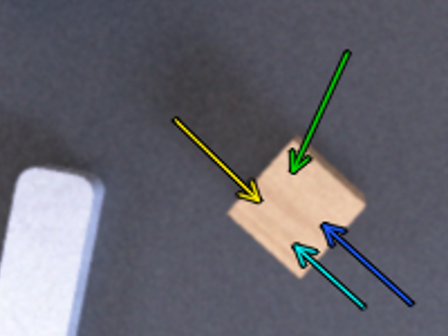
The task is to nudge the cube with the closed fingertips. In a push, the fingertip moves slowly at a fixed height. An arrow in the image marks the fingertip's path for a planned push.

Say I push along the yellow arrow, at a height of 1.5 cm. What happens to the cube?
It slides, and turns counterclockwise by about 25° (seen from above).
